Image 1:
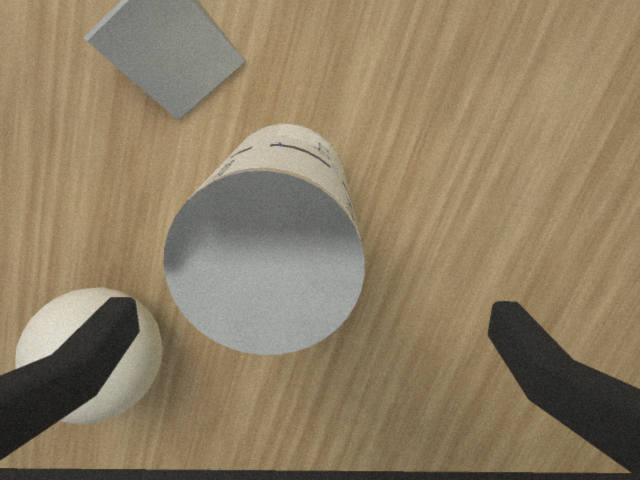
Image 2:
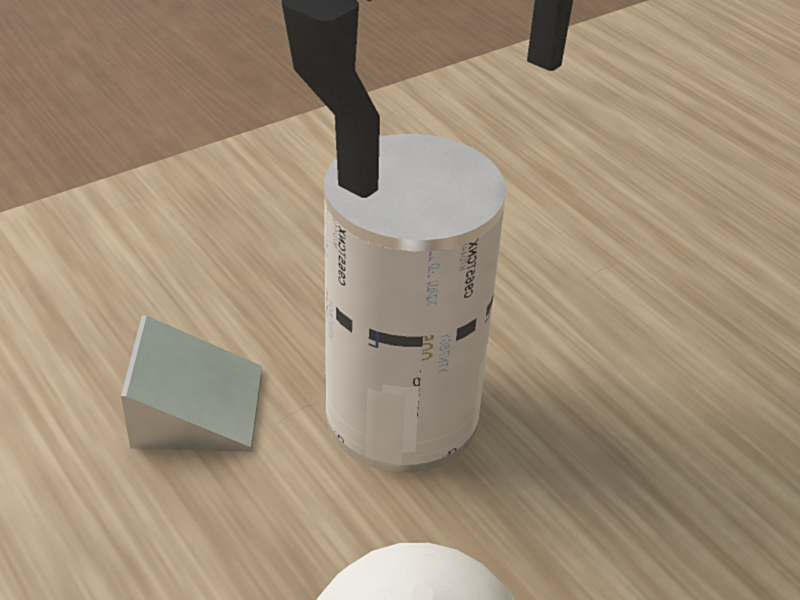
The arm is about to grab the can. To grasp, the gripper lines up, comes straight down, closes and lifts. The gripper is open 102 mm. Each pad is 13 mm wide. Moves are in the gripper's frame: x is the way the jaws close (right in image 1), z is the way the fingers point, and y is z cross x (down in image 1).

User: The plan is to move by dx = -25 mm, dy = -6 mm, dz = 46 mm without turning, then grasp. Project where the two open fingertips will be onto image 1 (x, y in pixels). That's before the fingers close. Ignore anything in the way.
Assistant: [112, 241] and [384, 244]

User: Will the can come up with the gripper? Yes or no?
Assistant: Yes

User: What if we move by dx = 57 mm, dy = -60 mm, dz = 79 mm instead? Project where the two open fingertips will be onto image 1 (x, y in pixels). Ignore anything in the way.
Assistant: [331, 89] and [583, 92]

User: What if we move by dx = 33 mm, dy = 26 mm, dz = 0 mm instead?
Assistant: [256, 392] and [584, 395]

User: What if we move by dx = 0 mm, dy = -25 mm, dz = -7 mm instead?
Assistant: [116, 245] and [512, 250]

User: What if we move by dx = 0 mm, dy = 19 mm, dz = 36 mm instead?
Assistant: [178, 313] and [449, 316]

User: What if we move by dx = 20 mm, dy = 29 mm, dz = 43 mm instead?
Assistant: [236, 325] and [492, 328]

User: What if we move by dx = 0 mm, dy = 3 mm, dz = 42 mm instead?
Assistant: [179, 267] and [450, 270]

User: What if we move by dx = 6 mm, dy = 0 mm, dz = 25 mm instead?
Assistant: [183, 278] and [482, 282]
